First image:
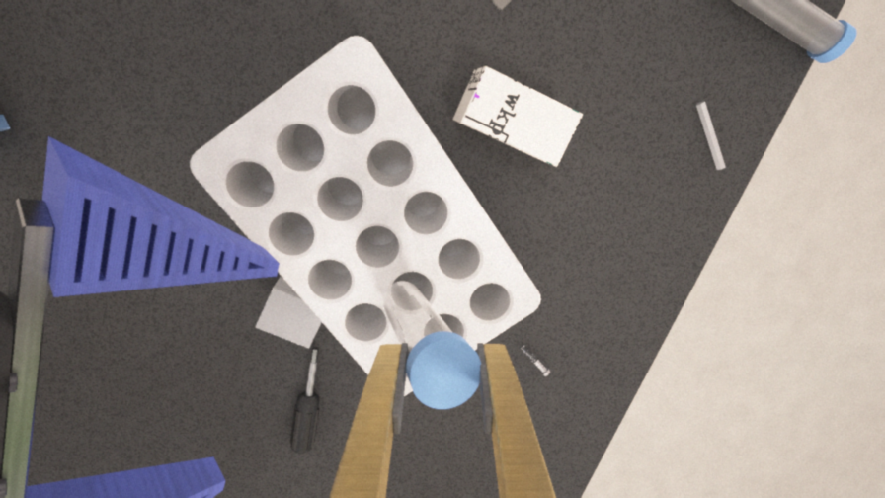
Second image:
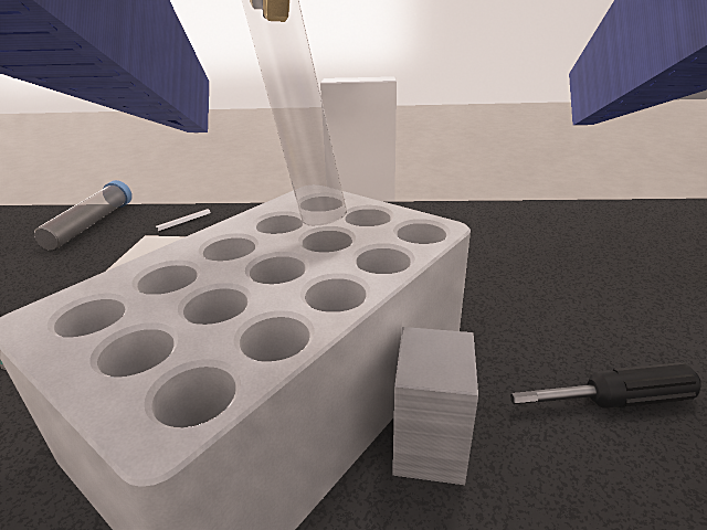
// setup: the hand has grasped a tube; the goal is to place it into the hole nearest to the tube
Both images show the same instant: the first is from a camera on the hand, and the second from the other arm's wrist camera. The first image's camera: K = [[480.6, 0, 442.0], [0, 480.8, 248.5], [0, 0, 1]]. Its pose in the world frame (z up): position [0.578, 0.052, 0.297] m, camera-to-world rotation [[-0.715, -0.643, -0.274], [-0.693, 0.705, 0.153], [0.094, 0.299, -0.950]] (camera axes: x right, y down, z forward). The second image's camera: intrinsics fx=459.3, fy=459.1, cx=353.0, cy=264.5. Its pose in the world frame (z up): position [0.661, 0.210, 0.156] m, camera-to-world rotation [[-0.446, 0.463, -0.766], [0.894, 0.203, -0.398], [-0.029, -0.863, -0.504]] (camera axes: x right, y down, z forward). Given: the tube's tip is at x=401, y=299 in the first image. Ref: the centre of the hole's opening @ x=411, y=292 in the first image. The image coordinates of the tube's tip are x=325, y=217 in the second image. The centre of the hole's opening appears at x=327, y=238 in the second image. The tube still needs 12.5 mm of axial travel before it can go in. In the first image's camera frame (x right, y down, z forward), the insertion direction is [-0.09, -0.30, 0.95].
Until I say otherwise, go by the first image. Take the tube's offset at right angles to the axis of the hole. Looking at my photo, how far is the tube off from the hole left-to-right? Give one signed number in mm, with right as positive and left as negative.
-6 mm

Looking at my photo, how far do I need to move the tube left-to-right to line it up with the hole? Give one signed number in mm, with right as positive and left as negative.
+6 mm

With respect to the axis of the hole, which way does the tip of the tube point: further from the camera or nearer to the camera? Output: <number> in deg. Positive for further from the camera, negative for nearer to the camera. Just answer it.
8

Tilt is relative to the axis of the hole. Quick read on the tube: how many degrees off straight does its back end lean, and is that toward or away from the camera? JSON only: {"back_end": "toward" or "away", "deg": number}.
{"back_end": "toward", "deg": 8}

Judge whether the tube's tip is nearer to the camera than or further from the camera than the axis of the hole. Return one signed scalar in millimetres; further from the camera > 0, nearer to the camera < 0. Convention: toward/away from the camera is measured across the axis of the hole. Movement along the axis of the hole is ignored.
-2

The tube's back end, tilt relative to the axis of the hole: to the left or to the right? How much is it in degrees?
8 deg right
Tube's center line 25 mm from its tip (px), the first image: x=410, y=313
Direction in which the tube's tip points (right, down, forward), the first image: [-0.23, -0.15, 0.96]
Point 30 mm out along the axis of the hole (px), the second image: x=322, y=172
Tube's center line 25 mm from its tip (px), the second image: x=310, y=158
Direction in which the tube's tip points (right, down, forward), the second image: [0.21, 0.89, 0.41]
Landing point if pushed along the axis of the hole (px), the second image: x=326, y=244
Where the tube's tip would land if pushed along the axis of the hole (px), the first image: x=401, y=289

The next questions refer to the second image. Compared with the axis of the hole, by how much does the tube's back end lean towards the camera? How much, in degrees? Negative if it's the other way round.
-6

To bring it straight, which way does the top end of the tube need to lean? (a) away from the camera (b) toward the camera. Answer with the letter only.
b
